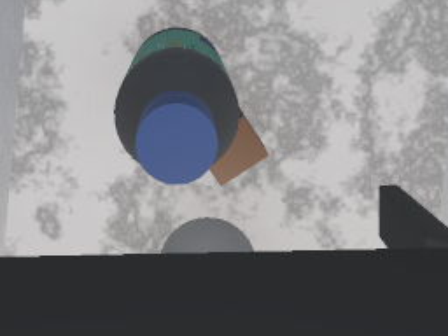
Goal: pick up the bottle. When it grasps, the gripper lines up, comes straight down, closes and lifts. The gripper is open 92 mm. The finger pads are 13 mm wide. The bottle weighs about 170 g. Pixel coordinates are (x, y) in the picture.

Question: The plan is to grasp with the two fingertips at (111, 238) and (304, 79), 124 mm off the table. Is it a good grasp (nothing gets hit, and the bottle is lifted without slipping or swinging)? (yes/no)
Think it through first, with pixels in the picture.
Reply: Way in: clear.
The fingers overlap it by 17 mm from their tips.
They meet a corner or a slope.
That's too steep for friction to hold.
Answer: no
